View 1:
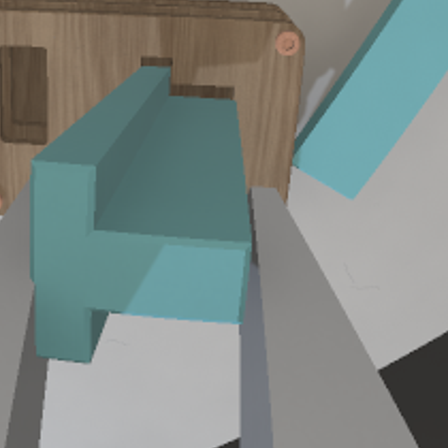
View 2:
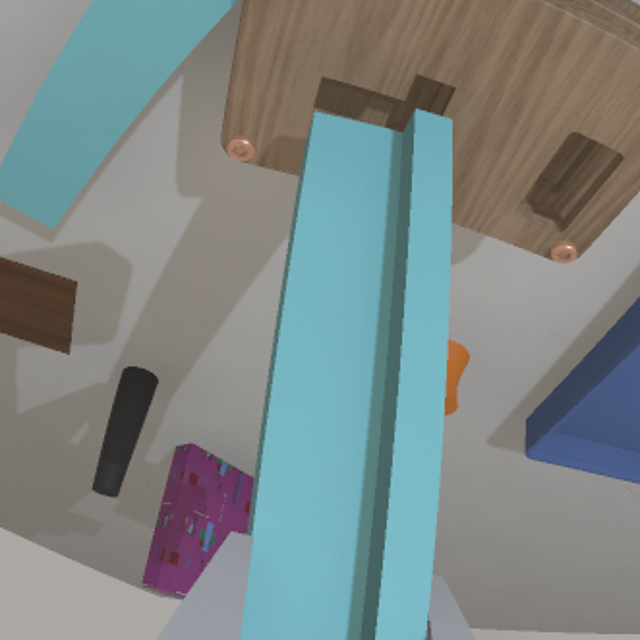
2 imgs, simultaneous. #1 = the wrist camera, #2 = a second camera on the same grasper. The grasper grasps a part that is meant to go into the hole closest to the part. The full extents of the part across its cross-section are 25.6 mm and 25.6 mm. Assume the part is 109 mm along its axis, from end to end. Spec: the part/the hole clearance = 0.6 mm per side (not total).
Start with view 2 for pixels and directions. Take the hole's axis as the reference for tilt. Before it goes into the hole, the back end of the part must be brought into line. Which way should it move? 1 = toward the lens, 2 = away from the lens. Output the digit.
1
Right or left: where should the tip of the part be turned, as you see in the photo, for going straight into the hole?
right
